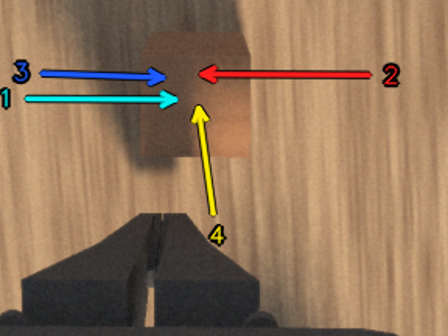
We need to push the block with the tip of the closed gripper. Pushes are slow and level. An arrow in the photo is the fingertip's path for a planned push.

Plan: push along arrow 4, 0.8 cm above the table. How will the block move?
It slides along with almost no turn.
